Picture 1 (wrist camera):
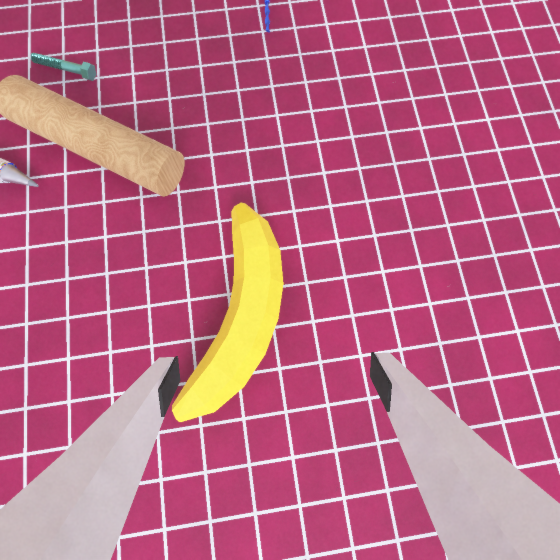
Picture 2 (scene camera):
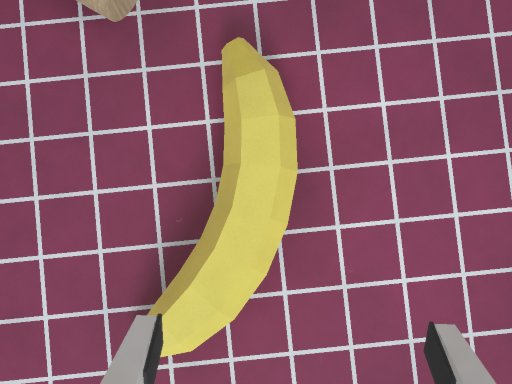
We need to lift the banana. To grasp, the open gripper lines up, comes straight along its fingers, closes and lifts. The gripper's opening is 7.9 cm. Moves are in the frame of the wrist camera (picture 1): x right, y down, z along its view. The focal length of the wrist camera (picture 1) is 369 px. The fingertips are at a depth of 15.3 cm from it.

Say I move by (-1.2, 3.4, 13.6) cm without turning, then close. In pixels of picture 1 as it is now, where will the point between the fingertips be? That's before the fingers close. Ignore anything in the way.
(261, 369)

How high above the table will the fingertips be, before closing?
-2.3 cm

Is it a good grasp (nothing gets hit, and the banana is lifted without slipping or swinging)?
No.

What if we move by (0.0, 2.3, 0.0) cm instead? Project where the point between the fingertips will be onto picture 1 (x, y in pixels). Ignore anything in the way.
(276, 422)

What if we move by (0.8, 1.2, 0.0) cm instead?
(295, 396)

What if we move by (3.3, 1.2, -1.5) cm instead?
(361, 407)

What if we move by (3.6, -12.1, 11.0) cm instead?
(327, 159)
